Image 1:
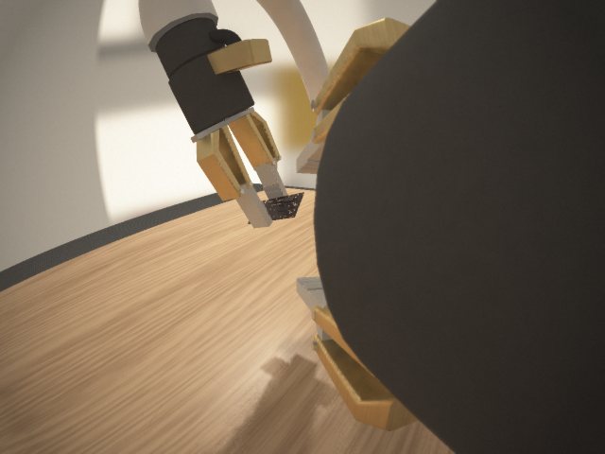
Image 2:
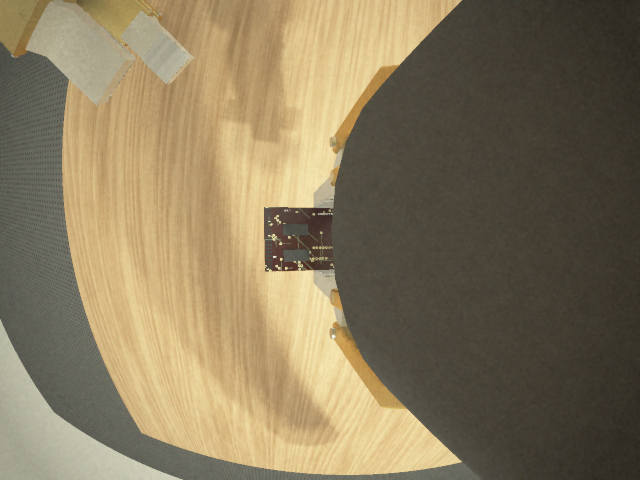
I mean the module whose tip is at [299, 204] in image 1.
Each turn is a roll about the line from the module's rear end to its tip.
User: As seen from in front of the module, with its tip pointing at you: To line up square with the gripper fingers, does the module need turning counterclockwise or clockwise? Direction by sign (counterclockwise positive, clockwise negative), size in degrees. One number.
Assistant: -13.1
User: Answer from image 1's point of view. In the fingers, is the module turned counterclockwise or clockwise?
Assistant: Counterclockwise
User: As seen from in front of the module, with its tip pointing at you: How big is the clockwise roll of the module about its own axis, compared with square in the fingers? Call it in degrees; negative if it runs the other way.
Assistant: -13.1
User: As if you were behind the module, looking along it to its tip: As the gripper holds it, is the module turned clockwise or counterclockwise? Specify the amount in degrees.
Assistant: Clockwise, 13.1°
